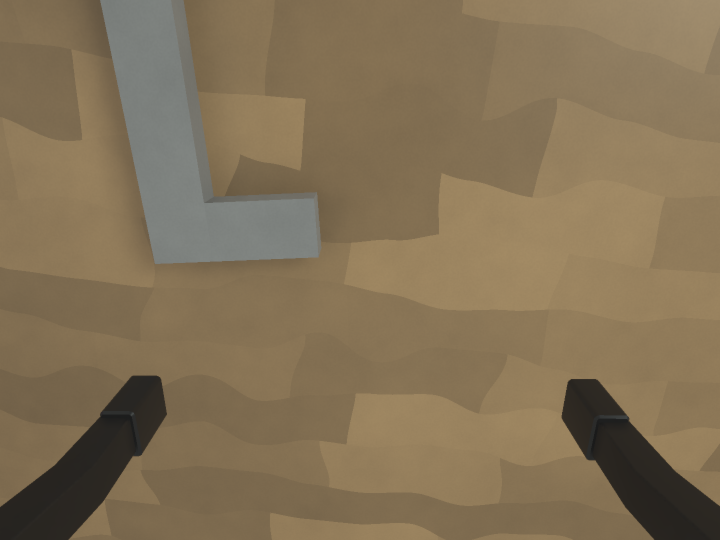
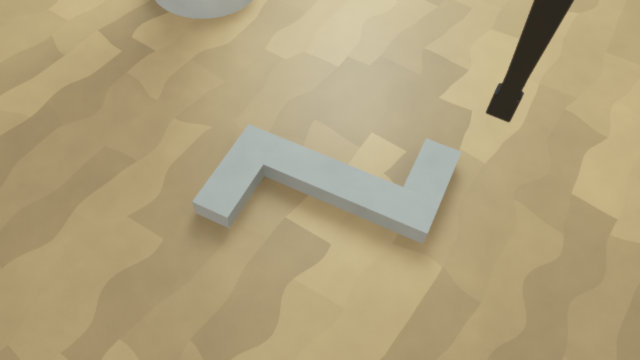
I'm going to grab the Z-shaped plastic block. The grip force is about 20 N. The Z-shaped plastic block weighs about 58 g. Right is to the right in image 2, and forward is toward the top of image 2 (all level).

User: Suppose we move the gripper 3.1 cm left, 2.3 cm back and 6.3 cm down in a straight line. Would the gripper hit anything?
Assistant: No.
